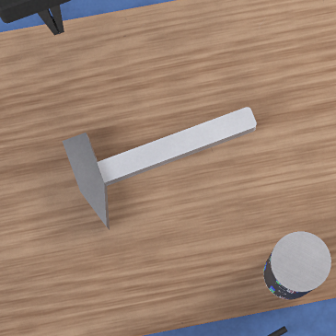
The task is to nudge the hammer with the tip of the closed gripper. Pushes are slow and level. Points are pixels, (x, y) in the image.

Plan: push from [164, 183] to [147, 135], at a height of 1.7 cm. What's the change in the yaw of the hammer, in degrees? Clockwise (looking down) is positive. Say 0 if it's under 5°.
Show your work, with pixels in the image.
In the image, it goes mostly up.
The center of mass is at [97, 171].
The push's line passes right of the center of mass.
Pushing up, right of the center of mass, turns it counterclockwise.
Answer: -28
